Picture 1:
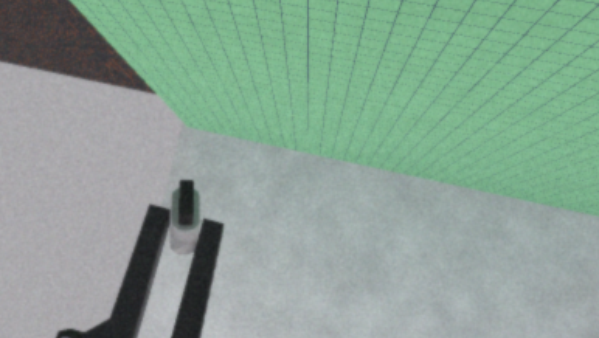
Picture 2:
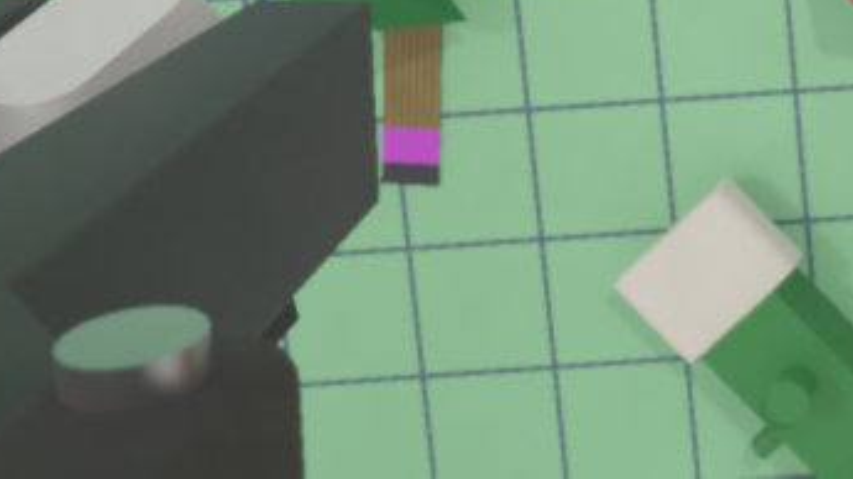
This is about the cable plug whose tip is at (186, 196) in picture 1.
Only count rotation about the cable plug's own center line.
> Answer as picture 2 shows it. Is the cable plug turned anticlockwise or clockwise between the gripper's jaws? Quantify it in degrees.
16 degrees clockwise

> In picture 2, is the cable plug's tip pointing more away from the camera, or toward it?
away

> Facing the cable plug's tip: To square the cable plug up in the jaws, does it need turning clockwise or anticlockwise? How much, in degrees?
16 degrees clockwise

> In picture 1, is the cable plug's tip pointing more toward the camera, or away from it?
toward

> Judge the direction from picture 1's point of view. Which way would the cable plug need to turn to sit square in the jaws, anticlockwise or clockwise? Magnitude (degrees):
16 degrees clockwise
